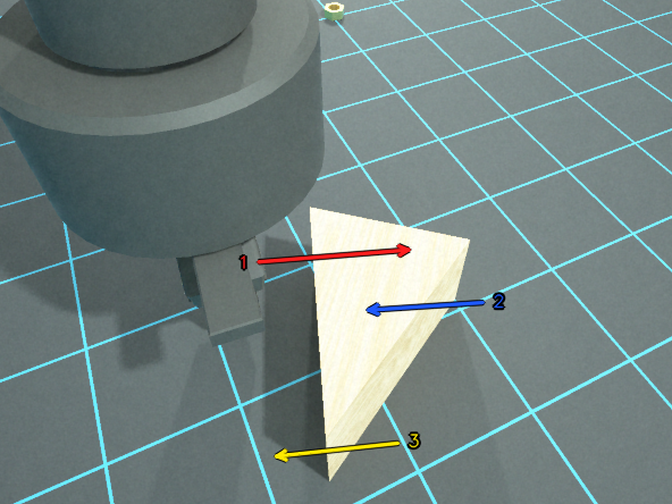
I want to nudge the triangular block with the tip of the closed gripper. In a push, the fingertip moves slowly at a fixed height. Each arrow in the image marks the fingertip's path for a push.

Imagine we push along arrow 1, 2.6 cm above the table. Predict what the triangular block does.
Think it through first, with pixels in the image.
The push goes from (258, 261) to (408, 249).
In the image, it goes mostly right.
The center of mass is at (369, 312). Projected to the push's height, it's at (369, 303).
The push's line passes above the center of mass.
Pushing right, above the center of mass, turns it clockwise.
Answer: It slides, and turns clockwise by about 55° (seen from above).
